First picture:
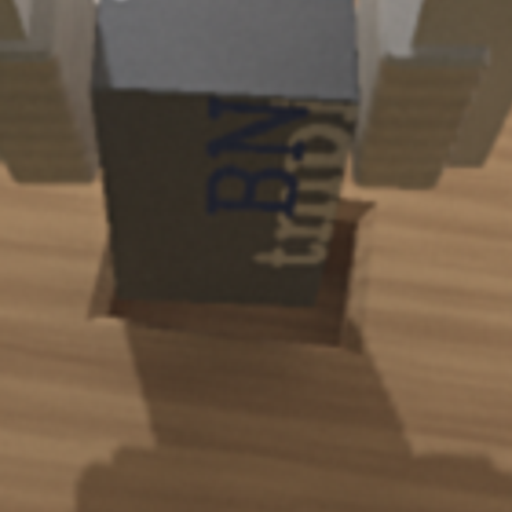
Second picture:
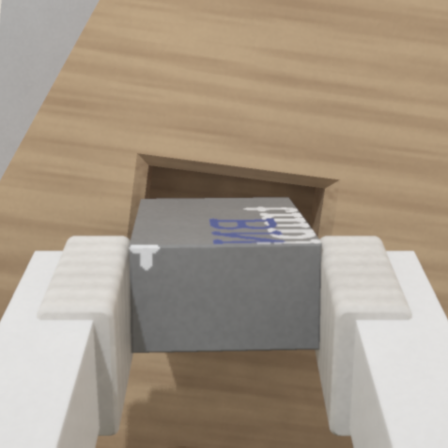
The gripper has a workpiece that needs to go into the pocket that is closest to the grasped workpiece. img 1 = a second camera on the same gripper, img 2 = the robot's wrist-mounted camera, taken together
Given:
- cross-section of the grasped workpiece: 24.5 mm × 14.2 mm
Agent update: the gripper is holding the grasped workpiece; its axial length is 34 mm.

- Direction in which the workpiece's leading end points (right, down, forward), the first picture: [-0.07, 0.38, 0.92]
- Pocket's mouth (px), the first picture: [236, 259]
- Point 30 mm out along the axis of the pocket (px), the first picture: [237, 70]
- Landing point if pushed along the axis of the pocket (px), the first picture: [217, 261]
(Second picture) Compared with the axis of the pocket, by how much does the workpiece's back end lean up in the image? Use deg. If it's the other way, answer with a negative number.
-1
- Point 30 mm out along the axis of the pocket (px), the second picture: [233, 281]
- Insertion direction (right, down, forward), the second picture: [-0.01, -0.13, 0.99]
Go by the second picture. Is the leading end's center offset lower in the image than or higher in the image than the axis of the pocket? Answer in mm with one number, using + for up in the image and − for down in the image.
0
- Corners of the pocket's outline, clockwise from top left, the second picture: [147, 166], [326, 190], [309, 304], [133, 282]
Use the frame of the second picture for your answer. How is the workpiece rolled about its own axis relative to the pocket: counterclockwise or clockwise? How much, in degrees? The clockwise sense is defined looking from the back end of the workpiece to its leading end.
8° counterclockwise
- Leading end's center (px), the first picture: [217, 257]
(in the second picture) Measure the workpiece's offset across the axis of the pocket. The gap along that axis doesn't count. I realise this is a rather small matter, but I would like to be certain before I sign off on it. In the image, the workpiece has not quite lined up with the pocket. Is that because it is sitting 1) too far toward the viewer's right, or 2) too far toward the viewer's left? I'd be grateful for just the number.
2
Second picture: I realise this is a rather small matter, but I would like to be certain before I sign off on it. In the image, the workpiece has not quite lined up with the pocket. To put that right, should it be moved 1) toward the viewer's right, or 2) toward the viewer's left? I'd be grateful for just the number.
1
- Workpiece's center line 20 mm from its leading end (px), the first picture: [222, 145]
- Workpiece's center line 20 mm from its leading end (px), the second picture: [220, 270]
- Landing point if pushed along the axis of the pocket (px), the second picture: [215, 238]
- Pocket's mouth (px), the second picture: [229, 236]
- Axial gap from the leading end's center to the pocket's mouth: 1 mm
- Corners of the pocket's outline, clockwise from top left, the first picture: [135, 183], [360, 212], [346, 340], [104, 308]
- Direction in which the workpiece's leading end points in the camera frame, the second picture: [-0.05, -0.15, 0.99]
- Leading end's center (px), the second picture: [215, 239]
